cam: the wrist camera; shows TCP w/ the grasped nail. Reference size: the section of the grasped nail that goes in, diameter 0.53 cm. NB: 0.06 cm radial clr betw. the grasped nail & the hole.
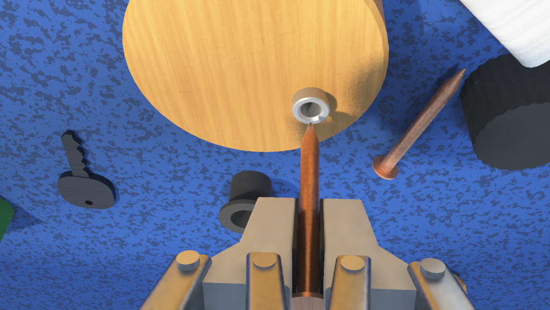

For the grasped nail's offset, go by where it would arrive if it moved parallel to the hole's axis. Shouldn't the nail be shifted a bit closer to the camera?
Yes
